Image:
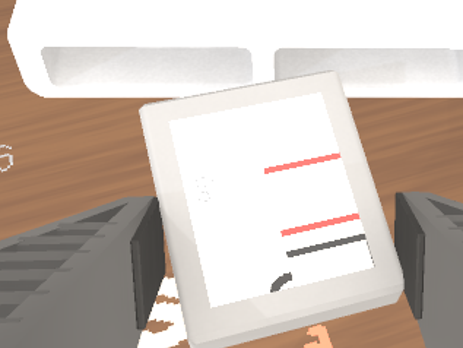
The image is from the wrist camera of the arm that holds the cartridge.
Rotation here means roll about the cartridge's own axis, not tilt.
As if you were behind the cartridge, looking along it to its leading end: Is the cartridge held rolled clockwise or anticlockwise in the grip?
clockwise
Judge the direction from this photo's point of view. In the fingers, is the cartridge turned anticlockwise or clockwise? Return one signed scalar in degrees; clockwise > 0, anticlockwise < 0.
2
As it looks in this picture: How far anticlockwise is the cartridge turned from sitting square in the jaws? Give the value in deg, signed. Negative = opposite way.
-2
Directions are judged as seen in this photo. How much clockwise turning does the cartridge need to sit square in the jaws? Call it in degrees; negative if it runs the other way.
-2
